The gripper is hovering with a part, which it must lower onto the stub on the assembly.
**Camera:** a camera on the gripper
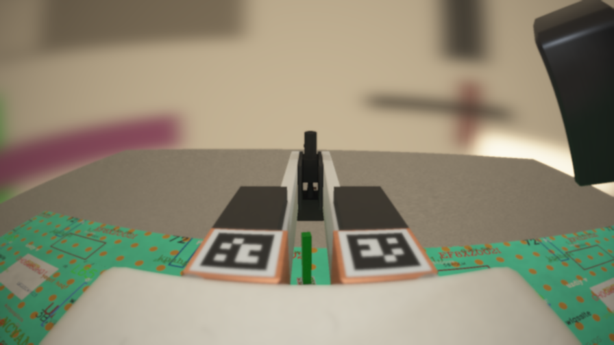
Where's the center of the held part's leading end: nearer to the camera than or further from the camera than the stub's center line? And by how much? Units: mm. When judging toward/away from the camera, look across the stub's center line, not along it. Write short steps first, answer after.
Lower end at (310, 215), stub at (306, 234)
Gap along the axis ≈ 12.4 mm
Pushed straight on, it lands at (310, 233)
Its miss has a component of 0.9 px further from the camera
Scale that way ≈ 0.81 px/mm
Offset = 0.9 / 0.81 = 1.1 mm
Answer: 1.1 mm further
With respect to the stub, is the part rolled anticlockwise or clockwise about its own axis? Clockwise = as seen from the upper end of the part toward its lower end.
Clockwise
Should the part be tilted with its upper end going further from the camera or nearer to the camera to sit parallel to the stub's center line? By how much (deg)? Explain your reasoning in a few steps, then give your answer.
If it were straight, the part would be seen about 64° from end-on
It's seen about 64° from end-on
Its upper end leans 64 - 64 = 0°
Answer: 0°
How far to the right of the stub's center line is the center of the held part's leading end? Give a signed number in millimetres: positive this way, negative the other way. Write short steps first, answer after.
Lower end at (310, 215), stub at (306, 234)
Gap along the axis ≈ 12.4 mm
Pushed straight on, it lands at (310, 233)
Its miss has a component of 3.9 px to the right
Scale that way ≈ 1.63 px/mm
Offset = 3.9 / 1.63 = 2.4 mm
Answer: 2.4
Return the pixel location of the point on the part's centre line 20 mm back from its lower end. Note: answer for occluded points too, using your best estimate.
(310, 183)
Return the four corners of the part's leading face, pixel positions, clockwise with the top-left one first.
(297, 209), (322, 209), (324, 221), (296, 221)
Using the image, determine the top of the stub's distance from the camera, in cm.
16.6 cm
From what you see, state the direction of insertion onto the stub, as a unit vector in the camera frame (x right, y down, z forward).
[0.00, 0.96, 0.29]
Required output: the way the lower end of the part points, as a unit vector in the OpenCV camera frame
[0.00, 0.96, 0.29]
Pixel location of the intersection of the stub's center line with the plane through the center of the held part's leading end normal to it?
(306, 216)
